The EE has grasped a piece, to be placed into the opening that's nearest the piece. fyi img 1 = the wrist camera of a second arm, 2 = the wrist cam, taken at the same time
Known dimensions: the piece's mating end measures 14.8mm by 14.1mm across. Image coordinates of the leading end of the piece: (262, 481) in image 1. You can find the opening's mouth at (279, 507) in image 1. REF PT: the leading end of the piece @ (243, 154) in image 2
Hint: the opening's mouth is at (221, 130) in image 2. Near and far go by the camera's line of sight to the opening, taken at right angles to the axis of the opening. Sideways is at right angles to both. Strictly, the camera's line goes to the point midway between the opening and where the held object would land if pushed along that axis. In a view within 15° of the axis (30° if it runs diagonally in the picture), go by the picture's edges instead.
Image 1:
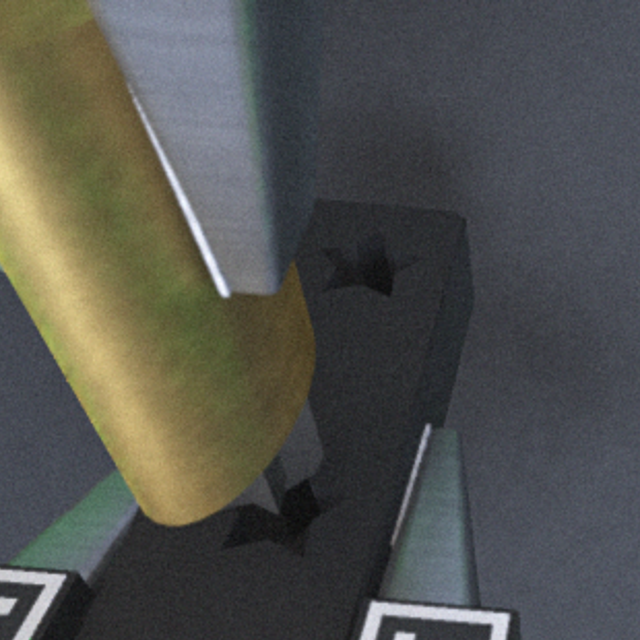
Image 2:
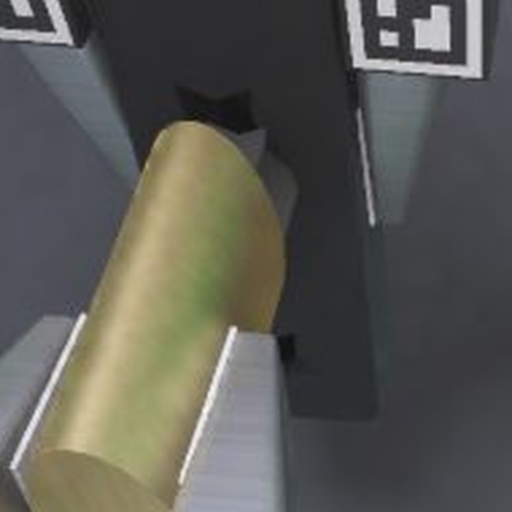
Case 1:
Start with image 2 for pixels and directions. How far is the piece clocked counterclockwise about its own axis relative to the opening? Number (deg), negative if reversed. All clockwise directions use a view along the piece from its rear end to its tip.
0

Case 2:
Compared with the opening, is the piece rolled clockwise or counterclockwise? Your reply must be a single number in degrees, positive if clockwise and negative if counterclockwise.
0

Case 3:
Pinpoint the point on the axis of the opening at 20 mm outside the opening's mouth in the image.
(180, 236)

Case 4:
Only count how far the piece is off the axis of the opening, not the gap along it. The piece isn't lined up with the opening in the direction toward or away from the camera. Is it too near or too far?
Too far

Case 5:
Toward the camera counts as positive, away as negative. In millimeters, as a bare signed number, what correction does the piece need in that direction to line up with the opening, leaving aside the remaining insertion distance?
1

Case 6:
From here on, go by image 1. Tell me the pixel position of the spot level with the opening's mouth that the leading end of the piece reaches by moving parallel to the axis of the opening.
(264, 486)

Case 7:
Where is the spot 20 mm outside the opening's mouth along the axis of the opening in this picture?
(226, 393)

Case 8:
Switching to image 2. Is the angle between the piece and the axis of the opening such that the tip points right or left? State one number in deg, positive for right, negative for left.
-1

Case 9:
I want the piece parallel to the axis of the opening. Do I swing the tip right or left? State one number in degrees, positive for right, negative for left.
1

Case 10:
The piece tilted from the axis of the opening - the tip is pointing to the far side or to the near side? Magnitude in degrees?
Near side, 4°

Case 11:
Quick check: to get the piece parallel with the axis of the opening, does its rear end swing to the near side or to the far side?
Near side

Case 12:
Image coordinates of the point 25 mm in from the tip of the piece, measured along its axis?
(196, 301)

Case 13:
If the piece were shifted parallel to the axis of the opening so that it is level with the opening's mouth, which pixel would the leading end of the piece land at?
(245, 149)

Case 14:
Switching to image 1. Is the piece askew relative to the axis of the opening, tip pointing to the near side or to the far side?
Near side

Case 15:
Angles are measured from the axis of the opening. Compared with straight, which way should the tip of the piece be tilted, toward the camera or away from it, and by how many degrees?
Away from the camera, 3°
